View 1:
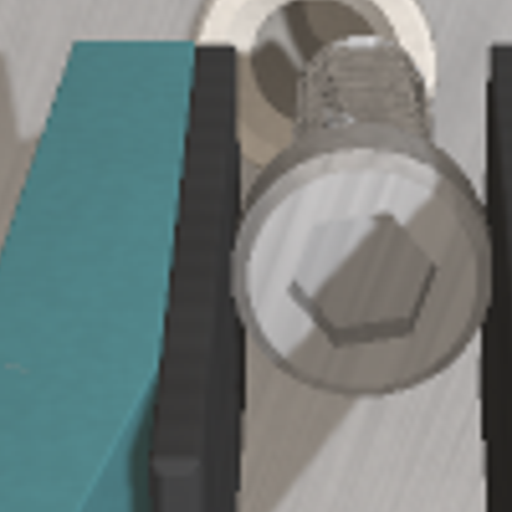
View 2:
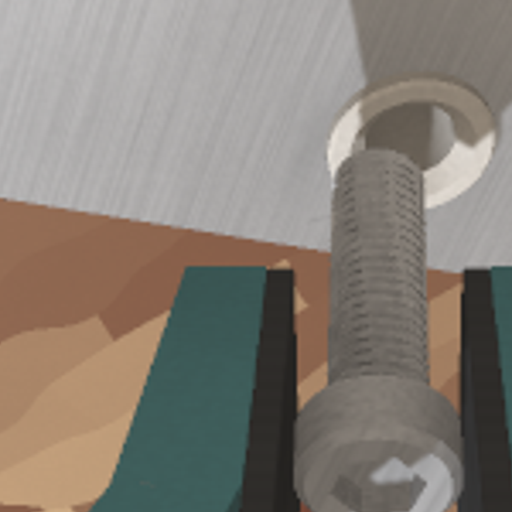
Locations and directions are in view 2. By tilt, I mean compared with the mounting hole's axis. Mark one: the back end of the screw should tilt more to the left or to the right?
right
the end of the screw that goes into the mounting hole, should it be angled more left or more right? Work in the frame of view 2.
left
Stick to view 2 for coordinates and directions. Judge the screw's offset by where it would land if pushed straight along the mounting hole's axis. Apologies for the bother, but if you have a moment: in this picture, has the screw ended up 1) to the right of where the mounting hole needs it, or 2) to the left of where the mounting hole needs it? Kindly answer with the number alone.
2
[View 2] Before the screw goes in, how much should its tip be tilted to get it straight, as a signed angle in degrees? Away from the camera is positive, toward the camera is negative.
-3°
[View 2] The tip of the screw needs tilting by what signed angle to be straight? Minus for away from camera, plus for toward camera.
+3°
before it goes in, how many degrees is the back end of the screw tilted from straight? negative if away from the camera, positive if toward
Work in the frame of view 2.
+3°
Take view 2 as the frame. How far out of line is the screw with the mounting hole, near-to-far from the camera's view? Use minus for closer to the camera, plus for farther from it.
-1.4 mm
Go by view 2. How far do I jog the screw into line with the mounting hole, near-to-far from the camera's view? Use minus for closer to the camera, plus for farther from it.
+1.4 mm
